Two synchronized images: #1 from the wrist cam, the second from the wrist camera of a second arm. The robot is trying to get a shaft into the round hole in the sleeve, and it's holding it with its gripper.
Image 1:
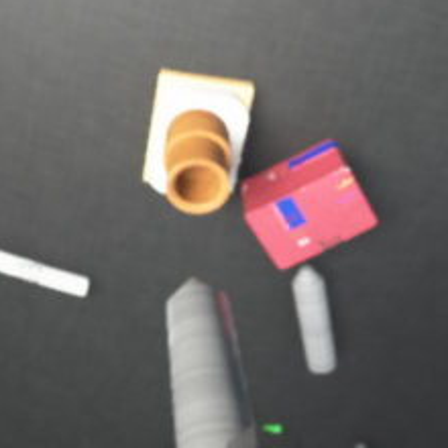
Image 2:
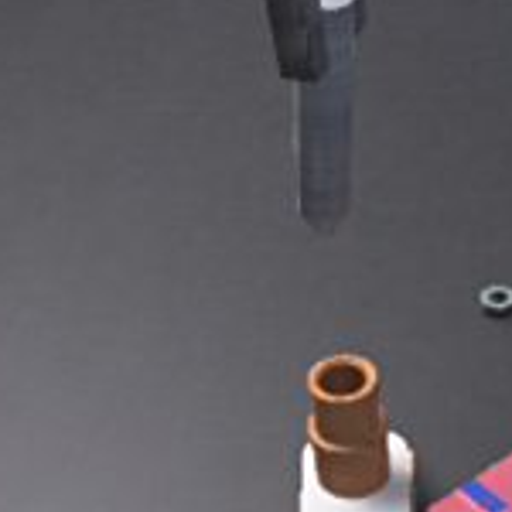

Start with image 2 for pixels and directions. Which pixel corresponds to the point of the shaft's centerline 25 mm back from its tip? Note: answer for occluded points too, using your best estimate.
(323, 154)

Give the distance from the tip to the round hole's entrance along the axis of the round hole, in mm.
52

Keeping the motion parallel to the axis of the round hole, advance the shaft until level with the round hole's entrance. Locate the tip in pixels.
(339, 376)

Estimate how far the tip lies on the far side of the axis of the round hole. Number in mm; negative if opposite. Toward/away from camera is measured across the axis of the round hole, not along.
1

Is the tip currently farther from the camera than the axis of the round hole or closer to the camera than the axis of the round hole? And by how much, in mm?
1 mm farther

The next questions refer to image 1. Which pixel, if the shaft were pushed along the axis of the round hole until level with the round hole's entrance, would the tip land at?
(195, 185)

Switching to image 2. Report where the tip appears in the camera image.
(324, 232)

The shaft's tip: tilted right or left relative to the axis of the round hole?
left

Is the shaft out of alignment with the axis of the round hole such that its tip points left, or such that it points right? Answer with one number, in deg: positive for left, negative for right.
4

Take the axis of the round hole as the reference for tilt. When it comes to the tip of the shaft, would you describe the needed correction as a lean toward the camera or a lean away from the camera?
Toward

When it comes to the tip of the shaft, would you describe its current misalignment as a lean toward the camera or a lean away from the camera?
Away

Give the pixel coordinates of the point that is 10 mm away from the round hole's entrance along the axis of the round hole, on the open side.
(339, 351)

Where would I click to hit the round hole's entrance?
(342, 377)

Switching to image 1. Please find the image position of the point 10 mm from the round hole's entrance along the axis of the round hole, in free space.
(197, 202)

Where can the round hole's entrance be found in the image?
(197, 187)

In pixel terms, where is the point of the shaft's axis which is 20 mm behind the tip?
(202, 340)

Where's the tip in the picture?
(195, 284)
